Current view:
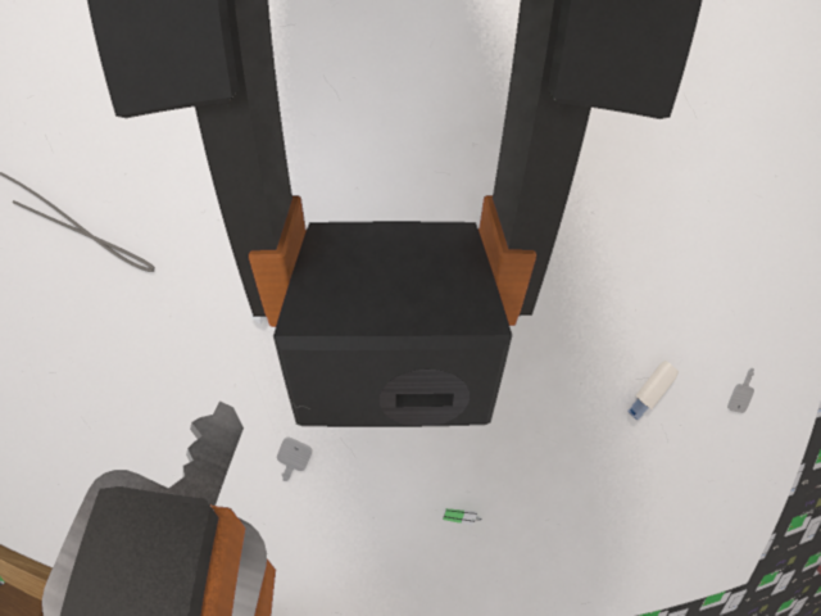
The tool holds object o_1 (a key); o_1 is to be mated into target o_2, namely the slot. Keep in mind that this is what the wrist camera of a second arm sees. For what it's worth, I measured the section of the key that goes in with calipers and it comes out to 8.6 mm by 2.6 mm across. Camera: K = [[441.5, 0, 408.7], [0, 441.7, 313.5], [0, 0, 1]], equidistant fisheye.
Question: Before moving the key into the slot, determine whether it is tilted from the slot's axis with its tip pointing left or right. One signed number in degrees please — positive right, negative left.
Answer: 6
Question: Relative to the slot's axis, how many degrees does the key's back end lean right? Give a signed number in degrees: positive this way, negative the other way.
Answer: -6
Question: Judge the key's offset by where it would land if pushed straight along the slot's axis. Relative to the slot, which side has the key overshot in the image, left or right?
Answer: Left
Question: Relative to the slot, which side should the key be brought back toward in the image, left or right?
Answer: Right
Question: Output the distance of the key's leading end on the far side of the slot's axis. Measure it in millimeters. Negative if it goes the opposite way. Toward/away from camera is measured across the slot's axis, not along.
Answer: 8.9
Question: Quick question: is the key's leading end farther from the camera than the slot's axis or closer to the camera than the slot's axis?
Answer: Farther
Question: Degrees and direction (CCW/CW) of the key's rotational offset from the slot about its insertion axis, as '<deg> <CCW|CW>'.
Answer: 27 CW
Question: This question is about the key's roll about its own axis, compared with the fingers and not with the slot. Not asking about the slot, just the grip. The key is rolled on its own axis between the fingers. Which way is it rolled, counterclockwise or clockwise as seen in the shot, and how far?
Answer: Clockwise, 27°
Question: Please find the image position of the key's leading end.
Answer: [225, 407]
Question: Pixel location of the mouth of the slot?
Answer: [424, 400]
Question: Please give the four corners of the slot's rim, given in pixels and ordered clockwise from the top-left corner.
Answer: [395, 393], [454, 393], [452, 406], [395, 406]
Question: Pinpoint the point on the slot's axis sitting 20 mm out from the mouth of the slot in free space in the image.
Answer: [432, 514]
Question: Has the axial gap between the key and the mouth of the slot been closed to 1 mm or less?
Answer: Yes
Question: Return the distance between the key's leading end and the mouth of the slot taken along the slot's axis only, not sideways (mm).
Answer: 0.7 mm
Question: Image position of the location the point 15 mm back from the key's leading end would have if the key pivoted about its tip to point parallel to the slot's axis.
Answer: [203, 484]
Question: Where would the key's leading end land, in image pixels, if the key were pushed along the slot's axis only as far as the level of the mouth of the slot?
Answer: [226, 404]
